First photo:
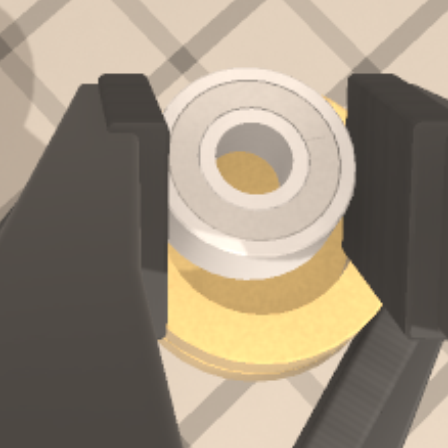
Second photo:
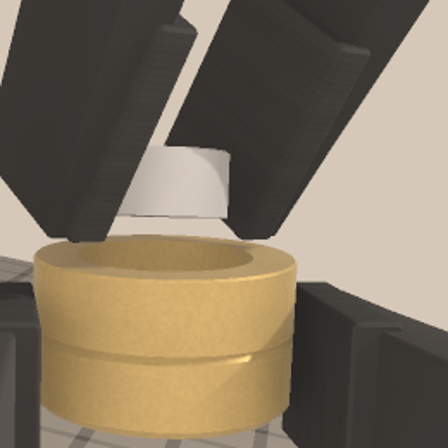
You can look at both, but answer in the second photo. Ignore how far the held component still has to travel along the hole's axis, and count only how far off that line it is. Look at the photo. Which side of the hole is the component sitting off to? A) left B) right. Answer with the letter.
A
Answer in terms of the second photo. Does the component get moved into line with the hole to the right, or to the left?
right
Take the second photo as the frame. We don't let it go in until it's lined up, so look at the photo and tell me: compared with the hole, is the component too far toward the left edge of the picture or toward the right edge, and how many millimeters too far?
Toward the left edge, 3.8 mm
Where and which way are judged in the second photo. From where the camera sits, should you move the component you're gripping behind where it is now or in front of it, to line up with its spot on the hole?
In front
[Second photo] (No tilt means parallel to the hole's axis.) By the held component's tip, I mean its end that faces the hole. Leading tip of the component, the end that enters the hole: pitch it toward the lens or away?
Away
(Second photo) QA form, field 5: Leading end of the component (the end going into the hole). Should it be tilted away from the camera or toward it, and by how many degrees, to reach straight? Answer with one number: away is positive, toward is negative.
9°
